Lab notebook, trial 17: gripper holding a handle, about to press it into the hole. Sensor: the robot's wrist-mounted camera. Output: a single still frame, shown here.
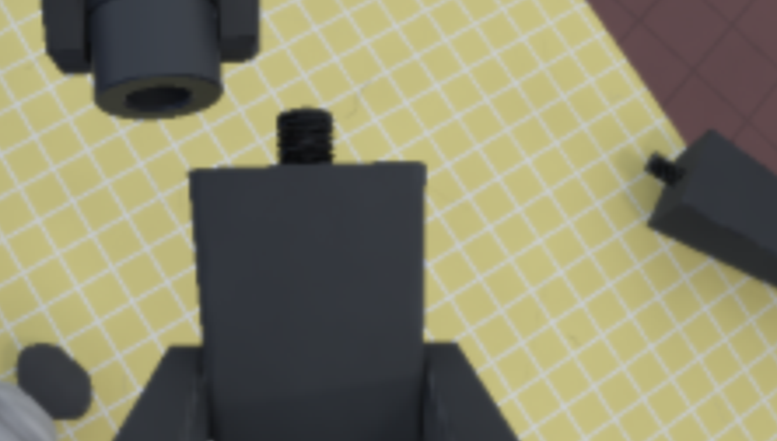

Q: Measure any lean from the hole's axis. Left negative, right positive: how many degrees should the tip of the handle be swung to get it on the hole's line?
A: -4°
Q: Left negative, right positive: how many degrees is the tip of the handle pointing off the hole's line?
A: 4°
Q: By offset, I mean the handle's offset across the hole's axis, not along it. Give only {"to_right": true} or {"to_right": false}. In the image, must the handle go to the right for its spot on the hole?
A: {"to_right": false}
